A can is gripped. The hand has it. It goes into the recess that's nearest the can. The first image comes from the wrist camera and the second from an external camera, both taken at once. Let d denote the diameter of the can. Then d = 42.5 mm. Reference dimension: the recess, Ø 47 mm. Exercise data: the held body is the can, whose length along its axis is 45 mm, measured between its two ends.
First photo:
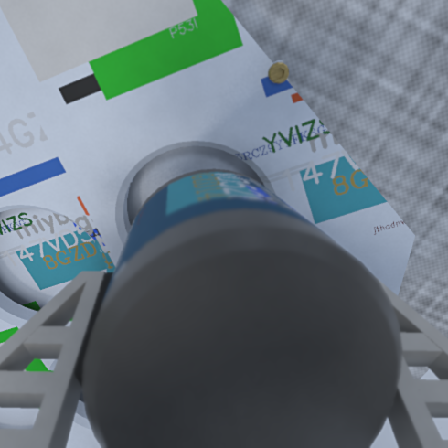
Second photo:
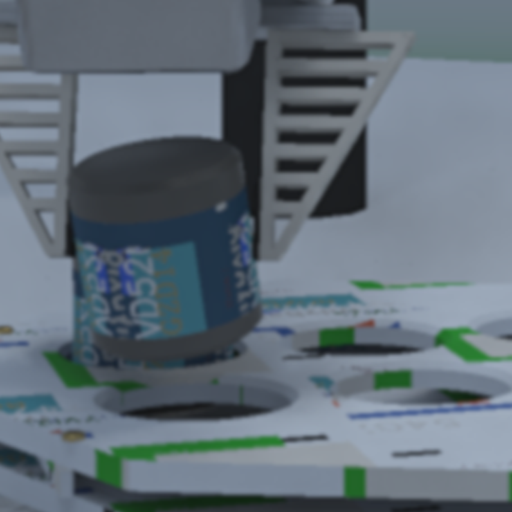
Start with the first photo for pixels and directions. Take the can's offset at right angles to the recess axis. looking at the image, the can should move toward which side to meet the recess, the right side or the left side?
the left side
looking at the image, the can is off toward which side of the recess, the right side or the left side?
the right side
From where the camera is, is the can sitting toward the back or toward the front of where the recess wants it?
front
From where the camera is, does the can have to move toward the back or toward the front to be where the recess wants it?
back
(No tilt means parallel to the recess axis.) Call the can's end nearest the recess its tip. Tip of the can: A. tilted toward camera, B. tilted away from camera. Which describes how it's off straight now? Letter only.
B
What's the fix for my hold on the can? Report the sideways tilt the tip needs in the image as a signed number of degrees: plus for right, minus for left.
6°
